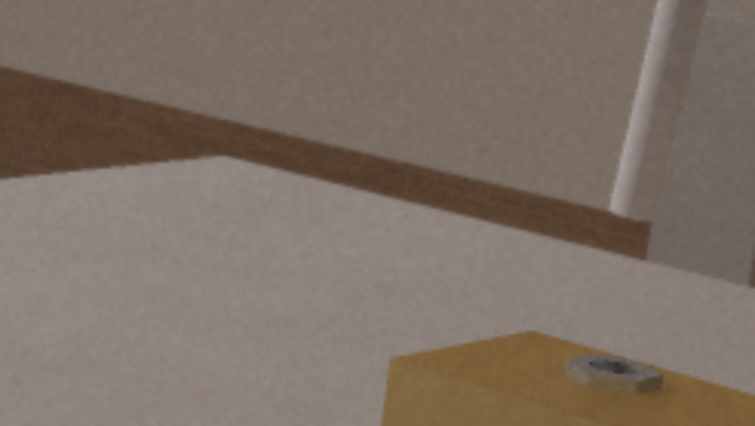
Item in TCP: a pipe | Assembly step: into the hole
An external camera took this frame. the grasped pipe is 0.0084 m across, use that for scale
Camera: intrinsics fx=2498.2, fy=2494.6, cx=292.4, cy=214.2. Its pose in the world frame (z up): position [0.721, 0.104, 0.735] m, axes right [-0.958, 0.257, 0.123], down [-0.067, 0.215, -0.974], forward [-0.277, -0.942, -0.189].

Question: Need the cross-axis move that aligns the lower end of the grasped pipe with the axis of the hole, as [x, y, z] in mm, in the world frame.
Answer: [0.2, 2.5, 0.0]

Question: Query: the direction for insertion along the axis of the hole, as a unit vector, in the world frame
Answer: [0.00, 0.00, -1.00]

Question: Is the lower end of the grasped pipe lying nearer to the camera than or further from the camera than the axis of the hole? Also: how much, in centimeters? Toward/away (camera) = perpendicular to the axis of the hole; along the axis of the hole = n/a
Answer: Unclear from this view: somewhere between 0.60 cm nearer and 0.40 cm further. I'd look again from closer, or from another side.

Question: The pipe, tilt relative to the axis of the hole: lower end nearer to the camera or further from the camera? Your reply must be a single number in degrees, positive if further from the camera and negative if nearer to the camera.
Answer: +4

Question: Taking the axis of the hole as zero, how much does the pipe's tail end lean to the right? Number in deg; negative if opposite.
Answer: +4
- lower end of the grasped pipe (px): (632, 213)
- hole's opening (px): (614, 367)
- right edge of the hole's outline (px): (639, 371)
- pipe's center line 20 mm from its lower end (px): (658, 106)
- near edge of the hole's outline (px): (613, 373)
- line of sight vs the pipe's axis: 76°
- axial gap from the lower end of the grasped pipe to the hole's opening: 2.76 cm
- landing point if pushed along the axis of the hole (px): (610, 363)
